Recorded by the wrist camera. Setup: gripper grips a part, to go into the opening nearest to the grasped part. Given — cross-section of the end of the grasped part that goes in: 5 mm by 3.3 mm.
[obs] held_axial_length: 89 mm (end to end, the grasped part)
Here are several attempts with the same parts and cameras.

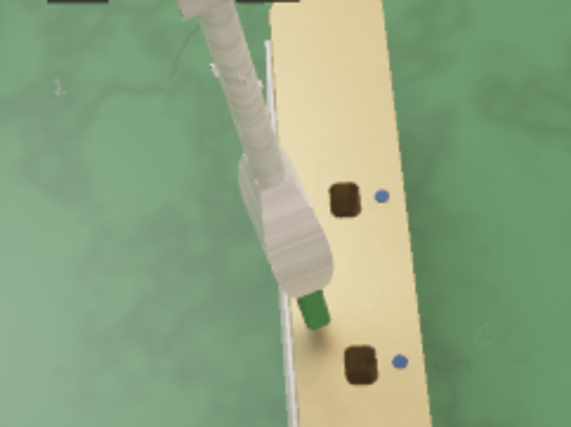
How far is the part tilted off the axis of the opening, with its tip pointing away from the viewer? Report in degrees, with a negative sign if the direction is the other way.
-9

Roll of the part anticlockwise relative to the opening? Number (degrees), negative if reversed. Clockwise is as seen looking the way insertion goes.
15
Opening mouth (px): (360, 364)
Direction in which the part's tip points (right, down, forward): [0.37, 0.55, 0.75]

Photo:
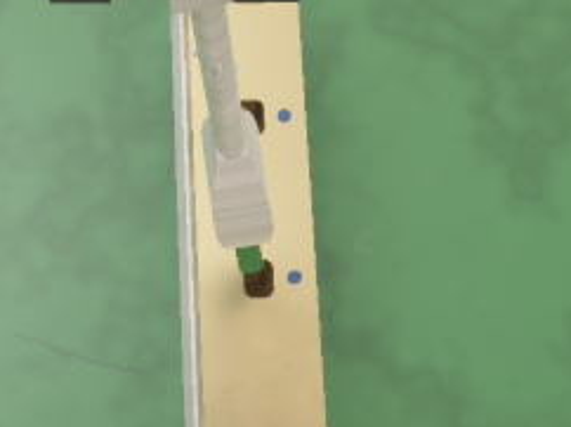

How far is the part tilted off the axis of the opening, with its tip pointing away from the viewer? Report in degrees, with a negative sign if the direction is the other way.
-5

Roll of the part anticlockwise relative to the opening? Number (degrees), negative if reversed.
5
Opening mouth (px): (258, 278)
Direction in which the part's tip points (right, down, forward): [0.25, 0.42, 0.87]

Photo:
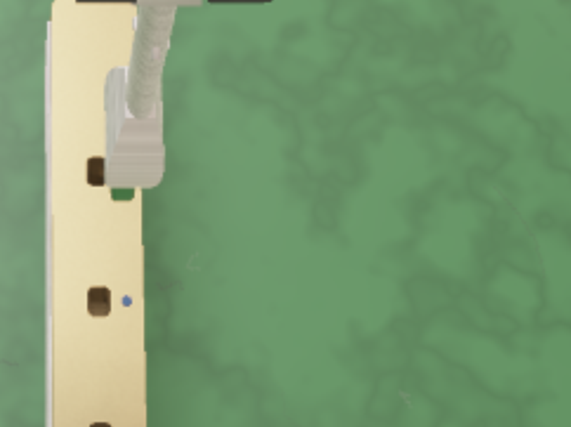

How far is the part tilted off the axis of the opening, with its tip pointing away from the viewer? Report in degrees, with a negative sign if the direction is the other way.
0

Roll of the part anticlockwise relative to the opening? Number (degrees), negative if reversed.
0
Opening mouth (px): (99, 301)
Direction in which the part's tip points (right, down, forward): [0.02, 0.25, 0.97]

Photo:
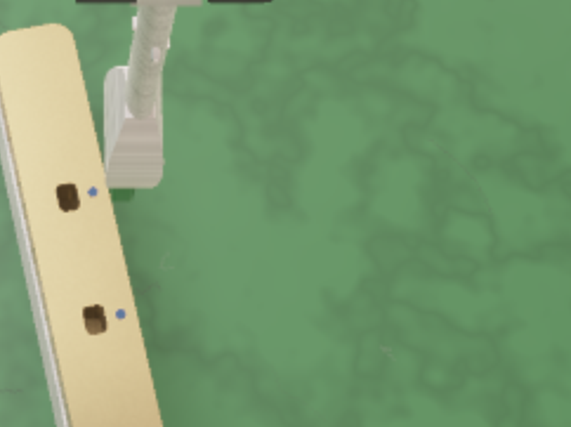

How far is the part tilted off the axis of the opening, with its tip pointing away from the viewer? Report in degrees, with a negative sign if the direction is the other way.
0

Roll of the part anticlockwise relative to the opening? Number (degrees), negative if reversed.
-11
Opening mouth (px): (94, 319)
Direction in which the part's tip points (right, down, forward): [0.01, 0.25, 0.97]
